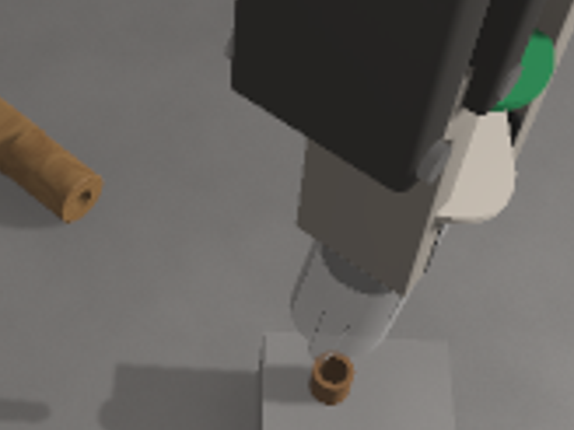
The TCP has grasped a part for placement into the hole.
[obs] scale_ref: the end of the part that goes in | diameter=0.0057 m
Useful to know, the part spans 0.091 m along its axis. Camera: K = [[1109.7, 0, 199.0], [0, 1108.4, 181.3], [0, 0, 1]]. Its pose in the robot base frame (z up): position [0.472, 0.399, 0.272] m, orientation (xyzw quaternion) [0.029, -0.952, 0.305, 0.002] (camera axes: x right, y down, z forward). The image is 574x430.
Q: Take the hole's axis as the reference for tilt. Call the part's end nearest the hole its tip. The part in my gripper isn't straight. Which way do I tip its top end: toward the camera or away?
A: Toward the camera.
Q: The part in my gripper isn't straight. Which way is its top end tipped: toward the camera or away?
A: Away from the camera.
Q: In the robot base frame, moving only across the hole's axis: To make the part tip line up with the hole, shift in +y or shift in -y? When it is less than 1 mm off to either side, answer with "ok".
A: ok
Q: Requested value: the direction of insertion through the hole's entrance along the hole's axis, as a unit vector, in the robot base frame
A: [0.00, 0.00, -1.00]
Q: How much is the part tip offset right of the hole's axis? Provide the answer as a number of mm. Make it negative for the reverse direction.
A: -3.6
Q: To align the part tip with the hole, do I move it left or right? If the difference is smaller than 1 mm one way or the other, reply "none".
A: Right
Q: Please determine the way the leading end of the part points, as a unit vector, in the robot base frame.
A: [0.12, 0.03, -0.99]
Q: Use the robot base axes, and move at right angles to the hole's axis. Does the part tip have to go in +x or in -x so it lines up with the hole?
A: -x
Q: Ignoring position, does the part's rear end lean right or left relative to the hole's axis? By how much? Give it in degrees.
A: Right, 6°
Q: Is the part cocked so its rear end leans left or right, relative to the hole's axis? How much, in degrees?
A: Right, 6°
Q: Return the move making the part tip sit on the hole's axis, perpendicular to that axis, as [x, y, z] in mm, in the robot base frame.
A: [-3.8, -0.1, 0.0]
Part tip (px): [319, 351]
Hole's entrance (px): [333, 370]
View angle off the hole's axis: 27°
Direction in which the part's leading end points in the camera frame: [-0.14, 0.59, 0.79]
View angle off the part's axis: 31°
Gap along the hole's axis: 8.1 mm
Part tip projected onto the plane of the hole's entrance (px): [315, 369]
